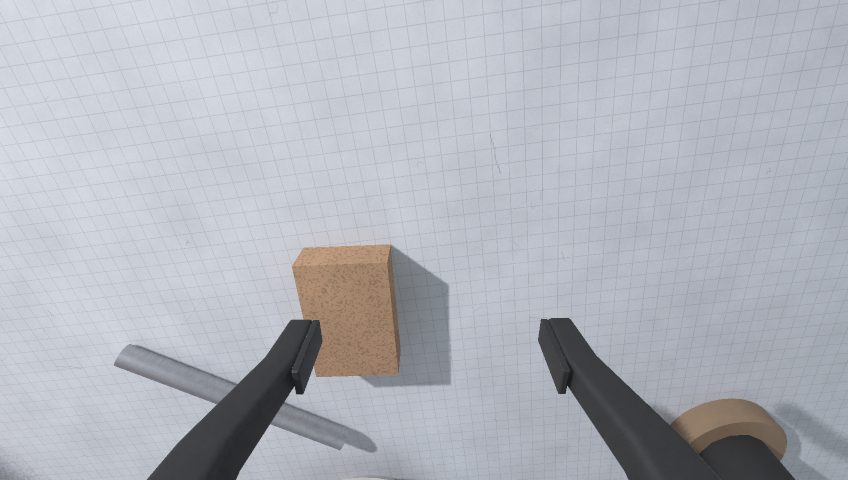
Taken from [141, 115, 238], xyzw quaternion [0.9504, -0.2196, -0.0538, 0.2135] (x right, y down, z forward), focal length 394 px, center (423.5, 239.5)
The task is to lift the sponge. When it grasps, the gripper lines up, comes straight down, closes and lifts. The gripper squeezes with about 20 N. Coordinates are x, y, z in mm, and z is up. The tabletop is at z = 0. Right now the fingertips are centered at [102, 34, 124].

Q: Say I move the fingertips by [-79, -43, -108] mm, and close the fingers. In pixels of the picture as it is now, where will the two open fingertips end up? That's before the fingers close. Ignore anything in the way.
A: [296, 316] and [409, 316]

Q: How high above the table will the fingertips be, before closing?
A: 17 mm

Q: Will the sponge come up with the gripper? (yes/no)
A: yes

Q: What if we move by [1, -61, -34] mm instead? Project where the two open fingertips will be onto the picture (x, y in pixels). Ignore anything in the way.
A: [406, 375] and [564, 374]

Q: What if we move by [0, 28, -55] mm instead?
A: [318, 210] and [488, 208]

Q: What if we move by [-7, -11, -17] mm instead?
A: [331, 329] and [521, 328]

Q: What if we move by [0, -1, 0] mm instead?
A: [323, 332] and [539, 331]

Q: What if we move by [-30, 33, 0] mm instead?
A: [195, 291] and [422, 290]

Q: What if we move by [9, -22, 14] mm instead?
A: [367, 394] and [595, 393]

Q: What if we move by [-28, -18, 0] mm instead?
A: [286, 388] and [486, 387]

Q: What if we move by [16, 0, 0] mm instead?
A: [360, 314] and [583, 312]
